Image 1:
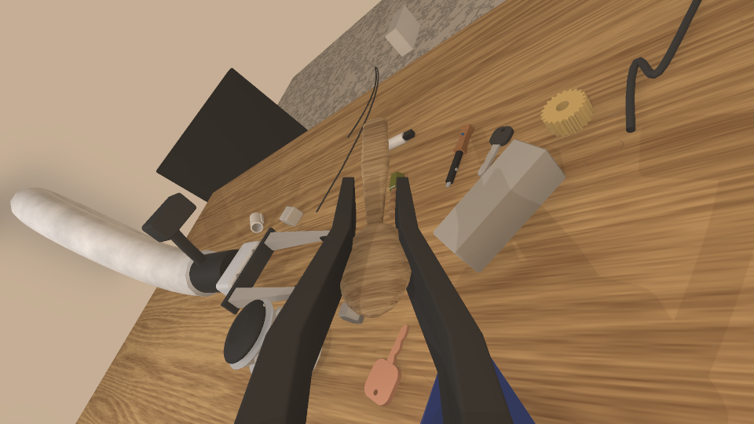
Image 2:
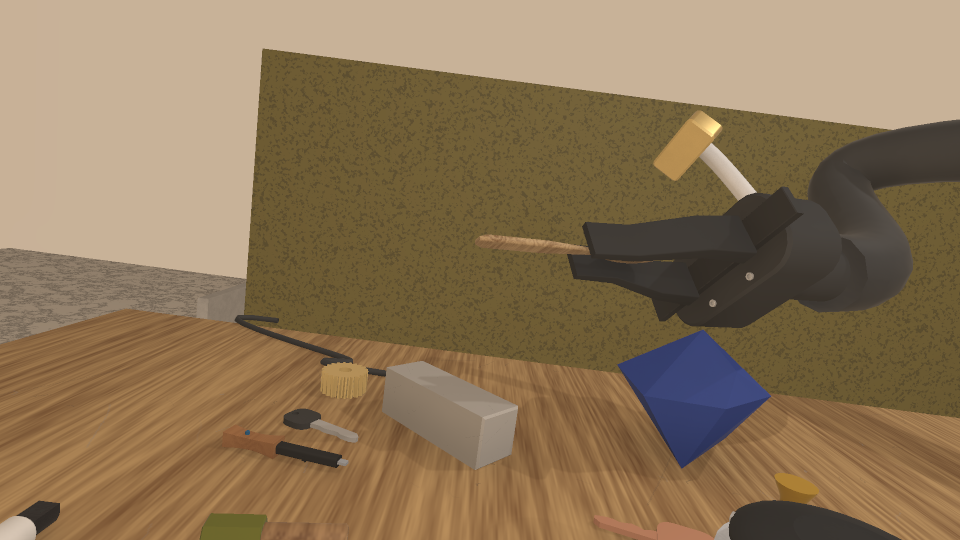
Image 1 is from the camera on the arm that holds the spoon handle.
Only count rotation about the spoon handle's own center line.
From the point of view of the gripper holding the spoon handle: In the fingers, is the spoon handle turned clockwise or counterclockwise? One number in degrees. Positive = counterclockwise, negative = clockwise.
+18.0
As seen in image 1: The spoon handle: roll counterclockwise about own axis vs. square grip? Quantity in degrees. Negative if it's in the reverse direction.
+18.0
